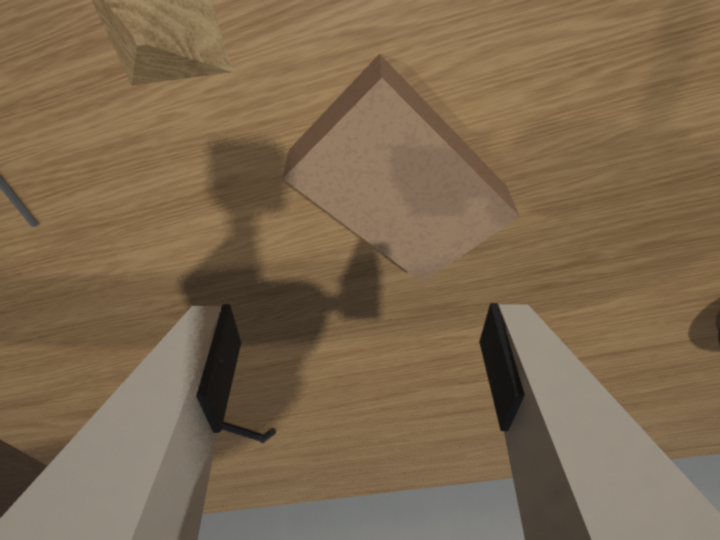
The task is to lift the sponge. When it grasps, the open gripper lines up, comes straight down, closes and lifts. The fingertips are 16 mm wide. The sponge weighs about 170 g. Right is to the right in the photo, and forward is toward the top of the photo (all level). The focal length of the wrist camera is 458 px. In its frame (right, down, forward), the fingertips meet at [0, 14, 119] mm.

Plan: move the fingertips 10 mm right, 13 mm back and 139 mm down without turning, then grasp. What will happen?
A finger hits the sponge on the way in.
